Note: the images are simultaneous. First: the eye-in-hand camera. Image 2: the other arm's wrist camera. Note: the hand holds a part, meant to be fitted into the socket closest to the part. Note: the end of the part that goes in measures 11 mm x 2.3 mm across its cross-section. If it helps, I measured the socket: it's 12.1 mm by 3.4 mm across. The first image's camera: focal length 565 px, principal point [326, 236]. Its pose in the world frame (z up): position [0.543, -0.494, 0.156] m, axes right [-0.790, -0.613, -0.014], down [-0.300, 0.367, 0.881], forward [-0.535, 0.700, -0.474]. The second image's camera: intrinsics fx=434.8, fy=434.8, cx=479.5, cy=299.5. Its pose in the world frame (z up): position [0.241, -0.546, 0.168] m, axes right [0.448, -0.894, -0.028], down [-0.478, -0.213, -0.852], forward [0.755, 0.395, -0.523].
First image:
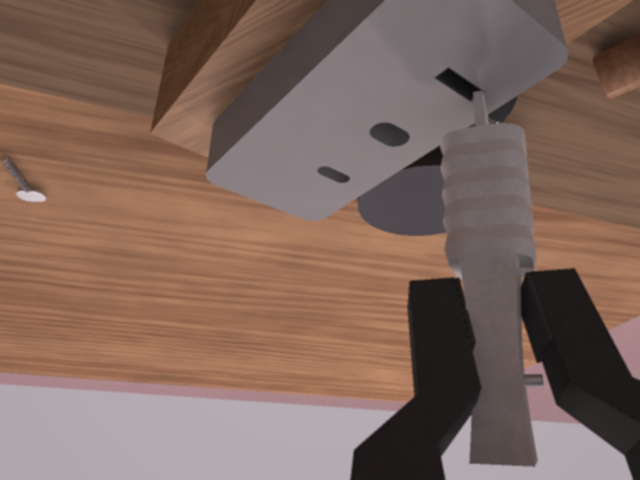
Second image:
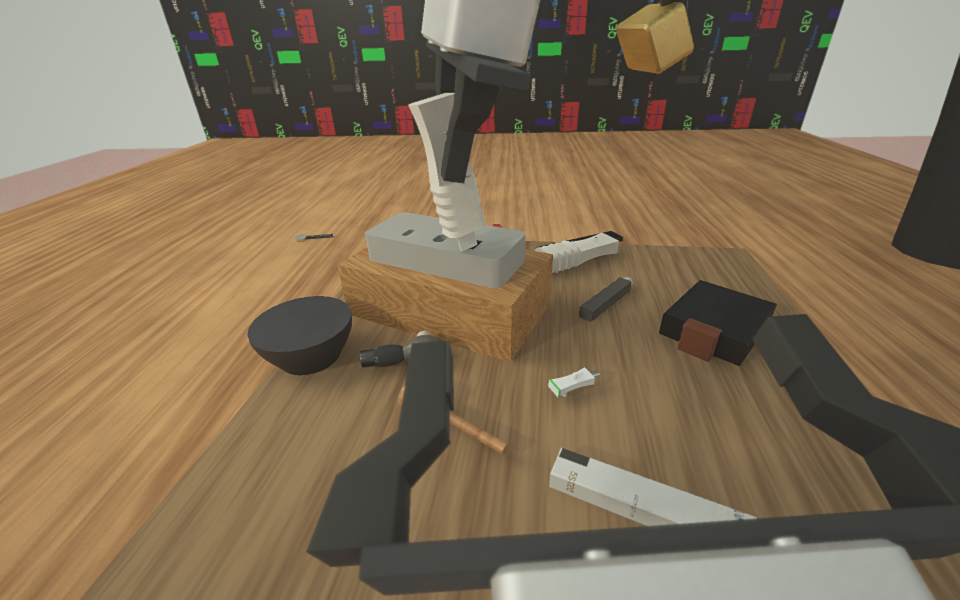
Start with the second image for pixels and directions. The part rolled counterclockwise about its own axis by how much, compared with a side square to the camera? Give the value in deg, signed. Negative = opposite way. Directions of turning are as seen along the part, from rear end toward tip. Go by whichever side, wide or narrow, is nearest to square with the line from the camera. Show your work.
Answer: Across its tip, its midline runs from [461, 251] to [476, 244]
Square to the camera, that would run from [460, 249] to [477, 245]
So it's rolled about 25° counterclockwise
=> 25

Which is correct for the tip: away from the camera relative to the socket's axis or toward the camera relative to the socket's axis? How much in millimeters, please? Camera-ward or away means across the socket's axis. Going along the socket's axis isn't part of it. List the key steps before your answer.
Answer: The second image: tip at [468, 247], socket at [474, 244]
The first image: tip at [480, 102], socket at [459, 84]
Let g be the gap along the axis, d the offset away from the second image's camera, and s the offset to the right in the second image
s ≈ -3.8 mm
In the second image it looks -1.7 mm out along the axis: 0.91 g + 0.41 d = -1.7
In the first image it looks 4.4 mm across the axis (right is positive): -0.9 d + 0.44 s = 4.4
Solving: g = 1.2 mm, d = -6.7 mm
=> toward, 6.7 mm

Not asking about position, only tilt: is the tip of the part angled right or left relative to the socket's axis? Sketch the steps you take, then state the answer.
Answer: Tip at [468, 247]
50 mm back along its center line: [448, 164]
If it were straight, that would be at [464, 162]
The difference has a component of 16.5 px left
At about 1.88 px/mm, that's 16.5 / 1.88 = 8.8 mm
Its rear end leans asin(8.8 / 50) = 10° that way, so its tip points right
=> right

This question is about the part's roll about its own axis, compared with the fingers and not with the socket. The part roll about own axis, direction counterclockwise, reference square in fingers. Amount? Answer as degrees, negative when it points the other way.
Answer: 19

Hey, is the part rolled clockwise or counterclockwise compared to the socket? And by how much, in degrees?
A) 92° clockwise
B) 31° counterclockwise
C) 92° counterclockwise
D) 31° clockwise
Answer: D

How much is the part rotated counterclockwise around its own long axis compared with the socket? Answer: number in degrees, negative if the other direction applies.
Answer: -31

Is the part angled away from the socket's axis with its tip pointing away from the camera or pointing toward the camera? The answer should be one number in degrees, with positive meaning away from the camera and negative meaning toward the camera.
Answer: 1
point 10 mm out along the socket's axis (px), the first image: [464, 117]
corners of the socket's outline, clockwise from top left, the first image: [437, 77], [448, 69], [481, 92], [470, 99]
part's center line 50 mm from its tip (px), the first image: [494, 301]
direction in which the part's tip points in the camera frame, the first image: [0.02, -0.95, 0.31]
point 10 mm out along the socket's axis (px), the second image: [474, 229]
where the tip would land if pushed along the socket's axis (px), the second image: [468, 249]
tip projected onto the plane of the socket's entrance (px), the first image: [480, 98]
